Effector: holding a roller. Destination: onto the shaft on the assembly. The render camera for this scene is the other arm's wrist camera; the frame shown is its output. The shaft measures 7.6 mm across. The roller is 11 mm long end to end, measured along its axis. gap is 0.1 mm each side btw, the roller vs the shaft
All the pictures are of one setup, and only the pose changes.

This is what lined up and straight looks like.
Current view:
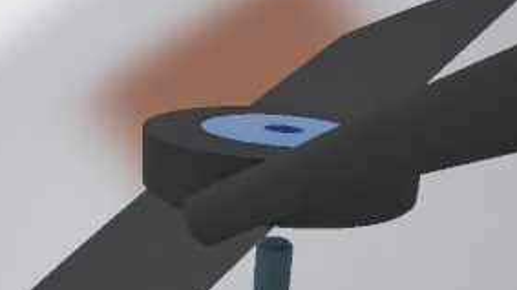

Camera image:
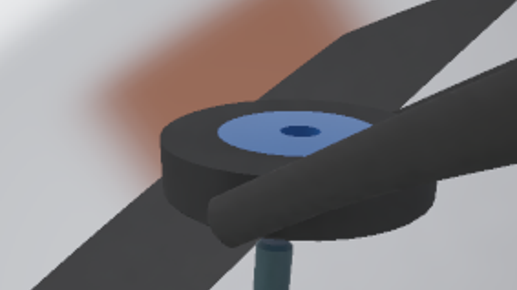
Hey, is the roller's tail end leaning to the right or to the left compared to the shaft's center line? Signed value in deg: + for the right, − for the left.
-3

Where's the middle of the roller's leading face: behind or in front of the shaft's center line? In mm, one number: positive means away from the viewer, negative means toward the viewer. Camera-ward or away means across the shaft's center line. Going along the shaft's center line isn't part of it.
1.2

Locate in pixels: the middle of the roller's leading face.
[299, 185]

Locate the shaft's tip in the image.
[275, 240]

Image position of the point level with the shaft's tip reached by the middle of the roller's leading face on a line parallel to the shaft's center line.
[294, 240]

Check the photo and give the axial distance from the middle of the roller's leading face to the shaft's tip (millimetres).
11.6

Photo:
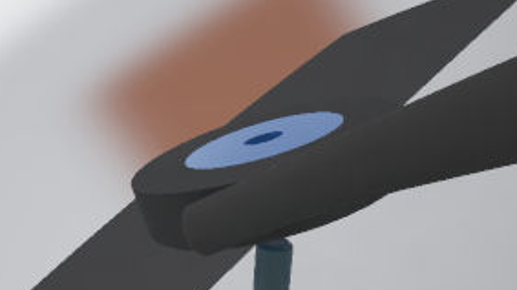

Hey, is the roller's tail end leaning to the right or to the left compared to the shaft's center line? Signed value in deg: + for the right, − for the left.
-20

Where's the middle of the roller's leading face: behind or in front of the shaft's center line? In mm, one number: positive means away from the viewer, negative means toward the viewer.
0.1

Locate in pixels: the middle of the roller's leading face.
[279, 191]

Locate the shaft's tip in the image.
[275, 240]

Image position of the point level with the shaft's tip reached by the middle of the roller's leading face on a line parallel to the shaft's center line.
[275, 240]

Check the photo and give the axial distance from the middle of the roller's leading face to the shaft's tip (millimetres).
10.4

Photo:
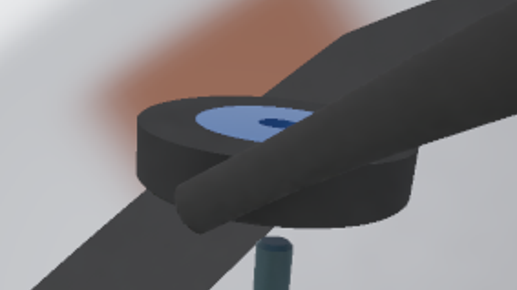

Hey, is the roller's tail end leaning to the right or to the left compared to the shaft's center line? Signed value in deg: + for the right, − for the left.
1

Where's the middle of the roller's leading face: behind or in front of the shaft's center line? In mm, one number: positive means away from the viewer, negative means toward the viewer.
0.5

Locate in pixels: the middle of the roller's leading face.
[273, 178]

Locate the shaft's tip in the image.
[275, 240]

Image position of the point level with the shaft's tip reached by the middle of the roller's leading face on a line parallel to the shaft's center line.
[268, 239]

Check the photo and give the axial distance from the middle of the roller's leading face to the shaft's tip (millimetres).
12.8
